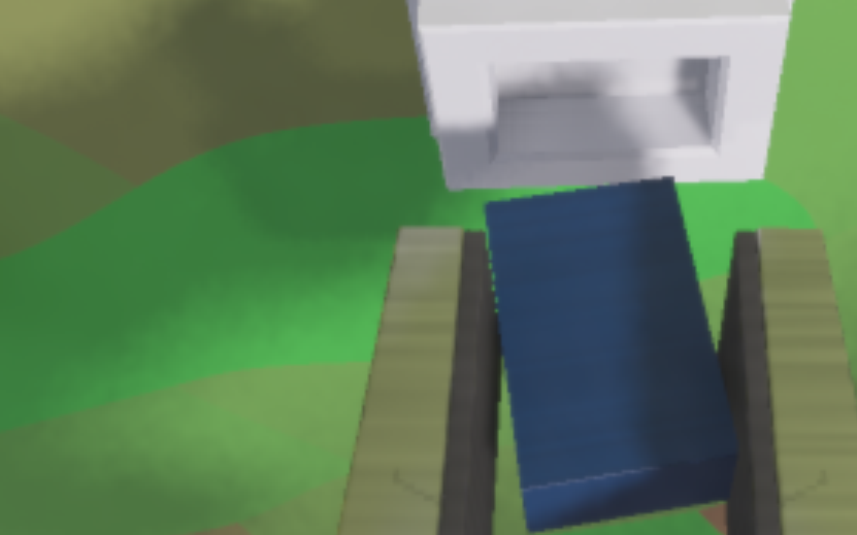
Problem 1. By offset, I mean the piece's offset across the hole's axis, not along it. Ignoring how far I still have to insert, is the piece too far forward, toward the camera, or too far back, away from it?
It's too far forward.
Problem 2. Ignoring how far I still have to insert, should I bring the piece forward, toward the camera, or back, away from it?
I should bring it back.
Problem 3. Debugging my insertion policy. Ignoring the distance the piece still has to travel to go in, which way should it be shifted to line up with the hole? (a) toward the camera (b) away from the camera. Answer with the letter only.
b
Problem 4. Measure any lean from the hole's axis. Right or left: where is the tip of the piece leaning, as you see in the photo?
left
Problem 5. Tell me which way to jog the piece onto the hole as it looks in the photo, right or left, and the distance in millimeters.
Right, 3 millimeters
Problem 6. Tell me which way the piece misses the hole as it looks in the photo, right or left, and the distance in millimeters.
Left, 3 millimeters
